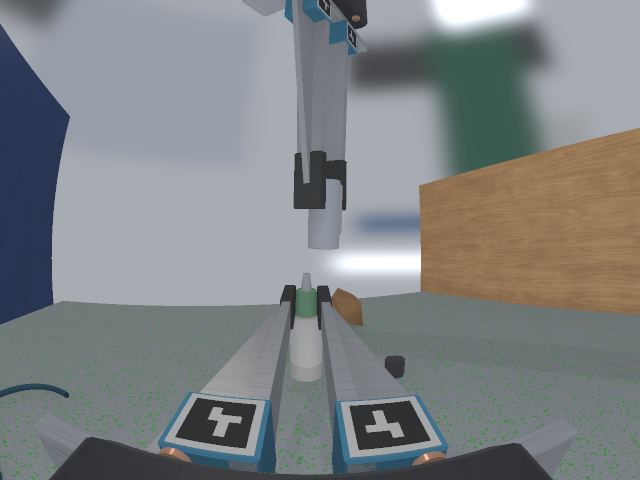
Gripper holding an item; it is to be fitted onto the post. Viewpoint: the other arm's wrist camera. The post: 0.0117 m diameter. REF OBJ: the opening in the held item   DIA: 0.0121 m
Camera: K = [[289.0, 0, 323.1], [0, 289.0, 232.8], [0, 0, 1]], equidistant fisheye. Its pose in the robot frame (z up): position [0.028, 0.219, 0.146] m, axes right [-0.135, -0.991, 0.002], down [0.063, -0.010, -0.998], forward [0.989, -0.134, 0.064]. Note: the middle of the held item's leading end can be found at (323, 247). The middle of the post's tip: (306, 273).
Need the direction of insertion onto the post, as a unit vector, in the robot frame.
[0.12, 0.00, -0.99]
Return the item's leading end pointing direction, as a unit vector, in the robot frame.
[0.11, 0.00, -0.99]
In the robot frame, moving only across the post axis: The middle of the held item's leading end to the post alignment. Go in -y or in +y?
+y
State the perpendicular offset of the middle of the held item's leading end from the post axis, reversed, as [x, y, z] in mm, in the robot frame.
[5.5, 7.7, 0.7]
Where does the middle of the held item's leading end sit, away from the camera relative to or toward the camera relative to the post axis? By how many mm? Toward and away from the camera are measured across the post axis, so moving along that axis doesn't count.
Can't tell exactly from this view: probably between 9.0 mm toward and 3.0 mm away. A closer look or another angle would help.
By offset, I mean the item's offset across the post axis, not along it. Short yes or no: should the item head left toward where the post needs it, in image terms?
Yes
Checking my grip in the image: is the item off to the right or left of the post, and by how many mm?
Right, 8.2 mm
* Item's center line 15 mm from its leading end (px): (323, 217)
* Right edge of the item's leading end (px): (338, 248)
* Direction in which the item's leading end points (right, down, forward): [-0.02, 1.00, 0.05]
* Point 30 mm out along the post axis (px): (307, 214)
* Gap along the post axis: 13.7 mm
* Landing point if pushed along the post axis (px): (322, 275)
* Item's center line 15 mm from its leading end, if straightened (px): (323, 217)
